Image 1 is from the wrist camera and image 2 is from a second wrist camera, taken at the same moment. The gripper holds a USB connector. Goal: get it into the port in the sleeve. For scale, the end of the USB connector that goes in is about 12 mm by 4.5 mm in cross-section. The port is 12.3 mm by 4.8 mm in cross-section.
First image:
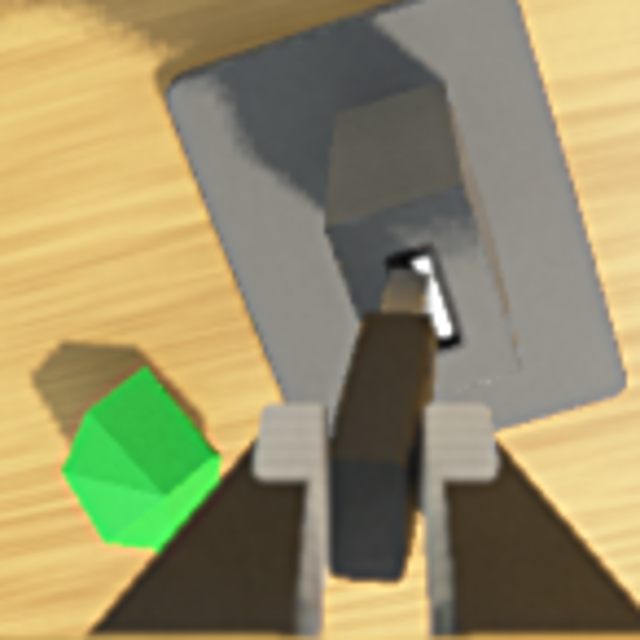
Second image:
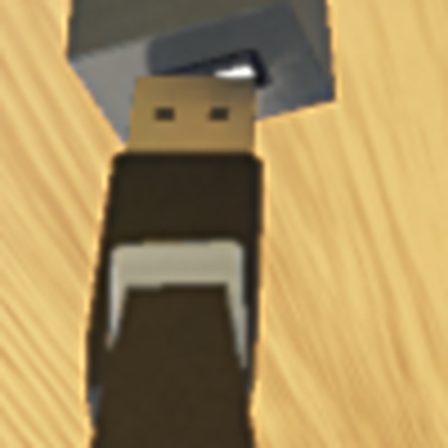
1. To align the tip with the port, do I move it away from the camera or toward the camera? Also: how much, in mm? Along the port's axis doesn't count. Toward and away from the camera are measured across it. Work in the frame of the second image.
away, 1.8 mm

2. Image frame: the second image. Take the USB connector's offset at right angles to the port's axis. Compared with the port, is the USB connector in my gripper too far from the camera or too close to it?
It's too close to the camera.

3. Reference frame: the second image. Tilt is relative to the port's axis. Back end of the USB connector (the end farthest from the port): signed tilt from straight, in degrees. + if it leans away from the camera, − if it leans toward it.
-7°

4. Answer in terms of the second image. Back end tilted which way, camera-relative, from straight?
Toward the camera.

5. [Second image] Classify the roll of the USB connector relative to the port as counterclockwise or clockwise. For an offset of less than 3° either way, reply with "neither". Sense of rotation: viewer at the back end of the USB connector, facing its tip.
clockwise

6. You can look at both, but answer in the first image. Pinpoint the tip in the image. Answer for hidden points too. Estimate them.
[410, 318]

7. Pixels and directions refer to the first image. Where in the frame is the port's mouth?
[426, 302]

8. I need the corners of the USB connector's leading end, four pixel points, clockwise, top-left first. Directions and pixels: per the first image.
[390, 267], [431, 269], [429, 366], [390, 364]

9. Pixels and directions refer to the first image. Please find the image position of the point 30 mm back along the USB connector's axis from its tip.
[378, 465]

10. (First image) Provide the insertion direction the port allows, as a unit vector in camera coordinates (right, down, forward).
[0.00, -0.51, 0.86]

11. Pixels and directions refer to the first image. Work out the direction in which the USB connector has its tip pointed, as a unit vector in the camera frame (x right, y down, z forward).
[0.12, -0.55, 0.82]

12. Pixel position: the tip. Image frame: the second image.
[196, 92]

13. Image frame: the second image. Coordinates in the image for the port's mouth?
[203, 82]

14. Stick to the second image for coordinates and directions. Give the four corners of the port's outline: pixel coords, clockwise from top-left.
[139, 83], [252, 53], [267, 82], [157, 111]

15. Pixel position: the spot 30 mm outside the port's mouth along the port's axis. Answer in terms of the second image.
[206, 333]

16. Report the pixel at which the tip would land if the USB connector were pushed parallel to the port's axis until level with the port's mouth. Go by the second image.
[196, 70]

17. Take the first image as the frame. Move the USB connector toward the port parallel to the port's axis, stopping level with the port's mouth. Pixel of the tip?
[409, 307]

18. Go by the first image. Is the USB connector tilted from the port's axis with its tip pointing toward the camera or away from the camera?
toward

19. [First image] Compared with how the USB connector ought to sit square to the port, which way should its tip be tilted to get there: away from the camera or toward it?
Away from the camera
